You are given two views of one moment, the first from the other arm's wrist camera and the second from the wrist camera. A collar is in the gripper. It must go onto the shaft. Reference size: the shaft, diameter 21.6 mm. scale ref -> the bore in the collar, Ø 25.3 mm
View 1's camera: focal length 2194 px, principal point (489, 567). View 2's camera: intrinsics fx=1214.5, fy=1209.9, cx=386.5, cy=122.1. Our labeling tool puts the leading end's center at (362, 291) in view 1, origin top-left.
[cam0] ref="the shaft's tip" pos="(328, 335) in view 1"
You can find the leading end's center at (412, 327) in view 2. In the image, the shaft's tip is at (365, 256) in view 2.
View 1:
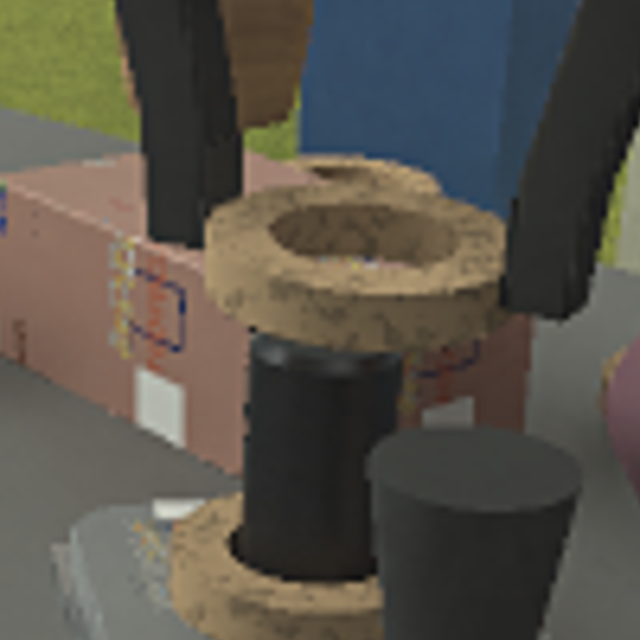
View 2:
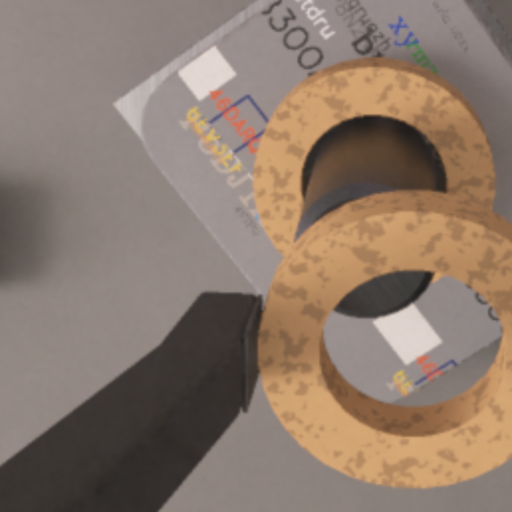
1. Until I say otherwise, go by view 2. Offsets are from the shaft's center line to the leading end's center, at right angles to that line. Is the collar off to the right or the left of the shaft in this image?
The right
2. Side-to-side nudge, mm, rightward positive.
-7.4 mm
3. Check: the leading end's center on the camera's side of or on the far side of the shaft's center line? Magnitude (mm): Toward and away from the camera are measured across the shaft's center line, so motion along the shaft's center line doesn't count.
Far side, 6.3 mm
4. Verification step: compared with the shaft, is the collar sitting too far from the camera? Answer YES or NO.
YES
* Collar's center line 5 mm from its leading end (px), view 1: (364, 255)
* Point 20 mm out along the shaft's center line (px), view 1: (336, 195)
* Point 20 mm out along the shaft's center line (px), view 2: (358, 314)
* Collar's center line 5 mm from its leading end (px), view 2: (413, 345)
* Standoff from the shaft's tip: 9.7 mm
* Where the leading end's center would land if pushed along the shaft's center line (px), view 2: (413, 299)
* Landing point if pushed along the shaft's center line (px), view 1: (357, 359)
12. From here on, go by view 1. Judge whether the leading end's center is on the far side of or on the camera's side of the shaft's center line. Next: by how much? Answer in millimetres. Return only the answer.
Camera's side, 8.8 mm
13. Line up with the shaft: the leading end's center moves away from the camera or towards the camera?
Away
